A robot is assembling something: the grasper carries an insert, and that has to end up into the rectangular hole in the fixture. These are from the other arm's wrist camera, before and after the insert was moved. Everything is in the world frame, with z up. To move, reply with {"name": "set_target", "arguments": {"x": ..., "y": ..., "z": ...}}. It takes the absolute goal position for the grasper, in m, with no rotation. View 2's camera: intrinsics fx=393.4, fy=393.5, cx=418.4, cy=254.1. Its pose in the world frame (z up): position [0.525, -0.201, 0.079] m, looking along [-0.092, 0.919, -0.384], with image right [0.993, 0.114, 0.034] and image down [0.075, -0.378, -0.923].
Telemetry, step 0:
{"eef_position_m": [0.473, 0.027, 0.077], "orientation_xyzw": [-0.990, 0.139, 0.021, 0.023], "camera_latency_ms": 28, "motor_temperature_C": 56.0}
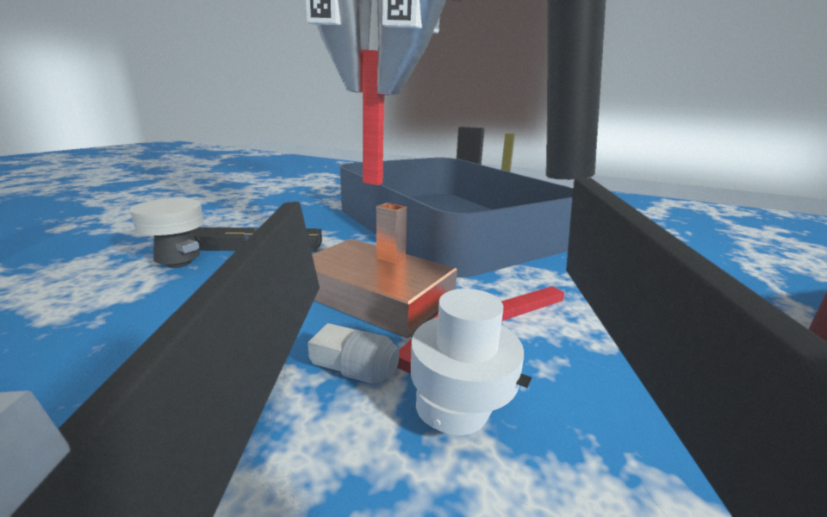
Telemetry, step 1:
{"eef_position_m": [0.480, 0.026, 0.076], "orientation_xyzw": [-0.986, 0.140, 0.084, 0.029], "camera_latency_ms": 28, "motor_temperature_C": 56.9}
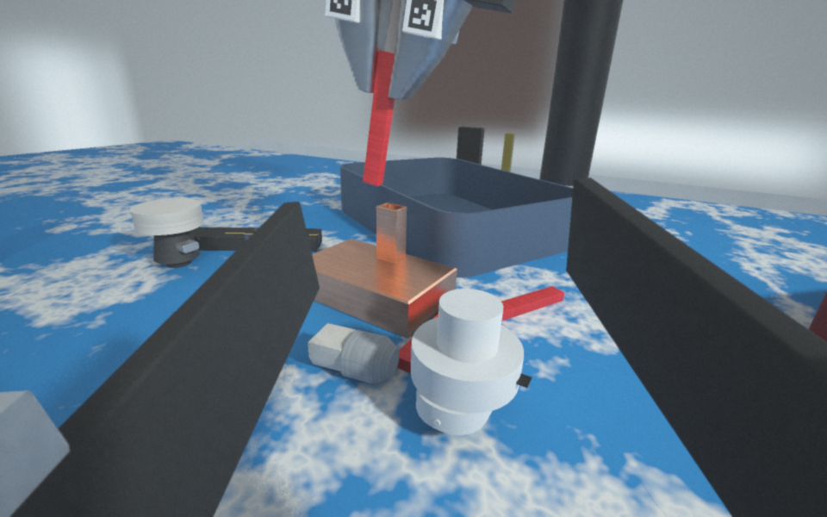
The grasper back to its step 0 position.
{"name": "set_target", "arguments": {"x": 0.473, "y": 0.027, "z": 0.077}}
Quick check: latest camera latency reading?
28 ms
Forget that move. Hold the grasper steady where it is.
{"name": "set_target", "arguments": {"x": 0.480, "y": 0.026, "z": 0.076}}
